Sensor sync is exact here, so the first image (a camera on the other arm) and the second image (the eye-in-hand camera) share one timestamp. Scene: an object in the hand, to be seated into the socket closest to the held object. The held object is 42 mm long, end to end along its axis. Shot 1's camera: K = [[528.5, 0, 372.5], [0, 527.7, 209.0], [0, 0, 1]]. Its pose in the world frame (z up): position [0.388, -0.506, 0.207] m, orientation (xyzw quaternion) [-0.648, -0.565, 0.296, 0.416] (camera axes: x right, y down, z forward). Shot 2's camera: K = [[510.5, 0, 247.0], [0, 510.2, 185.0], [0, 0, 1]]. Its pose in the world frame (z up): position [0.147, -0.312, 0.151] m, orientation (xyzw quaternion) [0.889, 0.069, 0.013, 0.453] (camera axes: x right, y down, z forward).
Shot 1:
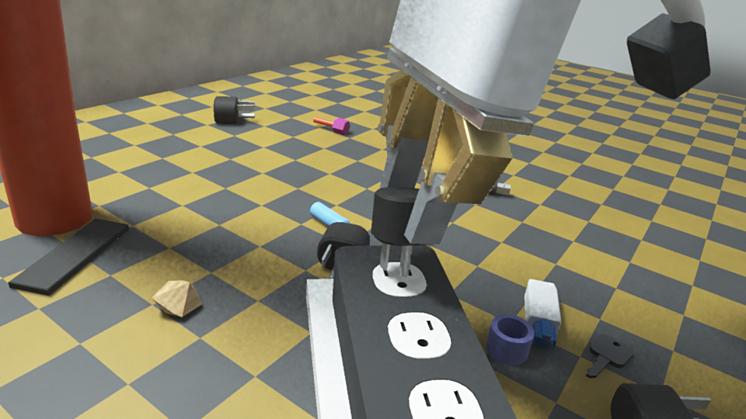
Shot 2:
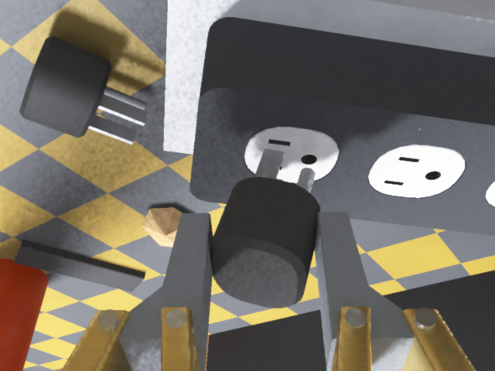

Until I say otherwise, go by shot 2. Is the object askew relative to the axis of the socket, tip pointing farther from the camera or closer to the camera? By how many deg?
6° farther

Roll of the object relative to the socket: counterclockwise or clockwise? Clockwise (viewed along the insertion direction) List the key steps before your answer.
Across its tip, its midline runs from (265, 163) to (315, 173)
Matched to the socket, that would run from (265, 160) to (314, 176)
So it's rolled about 11° counterclockwise
Answer: Counterclockwise

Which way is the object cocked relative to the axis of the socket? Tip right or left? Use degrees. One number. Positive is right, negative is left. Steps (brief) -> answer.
Tip at (290, 168)
30 mm back along its center line: (266, 243)
If it were straight, that would be at (291, 251)
The difference has a component of 24.5 px left
At about 3.55 px/mm, that's 24.5 / 3.55 = 6.9 mm
Its rear end leans asin(6.9 / 30) = 13° that way, so its tip points right
Answer: 13
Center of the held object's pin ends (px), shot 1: (398, 271)
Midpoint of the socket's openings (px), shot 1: (399, 278)
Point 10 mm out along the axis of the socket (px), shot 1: (401, 262)
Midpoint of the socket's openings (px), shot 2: (291, 157)
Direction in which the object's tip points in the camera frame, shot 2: [0.28, -0.72, 0.63]
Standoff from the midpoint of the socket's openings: 3.8 mm
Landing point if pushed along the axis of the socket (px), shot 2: (289, 159)
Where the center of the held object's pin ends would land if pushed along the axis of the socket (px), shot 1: (397, 277)
